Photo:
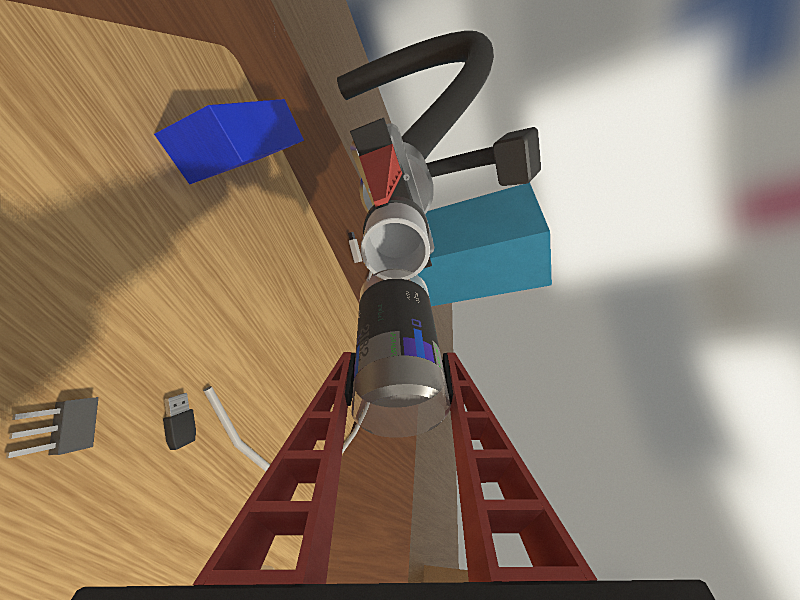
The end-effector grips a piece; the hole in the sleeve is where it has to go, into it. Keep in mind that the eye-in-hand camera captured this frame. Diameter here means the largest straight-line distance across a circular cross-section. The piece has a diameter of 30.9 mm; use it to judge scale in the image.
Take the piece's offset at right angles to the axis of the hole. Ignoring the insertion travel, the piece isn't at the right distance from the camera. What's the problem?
It's too far from the camera.
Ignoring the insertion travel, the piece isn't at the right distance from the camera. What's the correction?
Bring it closer to the camera.
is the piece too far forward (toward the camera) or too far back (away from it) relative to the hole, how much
too far back, 6 mm
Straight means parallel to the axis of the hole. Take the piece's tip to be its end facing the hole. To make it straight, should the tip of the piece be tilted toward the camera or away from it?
The tip should be tilted 7° away from the camera.
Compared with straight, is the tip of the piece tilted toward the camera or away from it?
The tip is tilted 7° toward the camera.
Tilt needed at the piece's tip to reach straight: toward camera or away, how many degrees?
Away, 7°
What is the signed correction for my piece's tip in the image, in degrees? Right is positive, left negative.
3°
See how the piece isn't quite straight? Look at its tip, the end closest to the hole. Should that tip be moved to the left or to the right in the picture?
Right
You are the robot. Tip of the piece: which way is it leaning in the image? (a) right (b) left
b
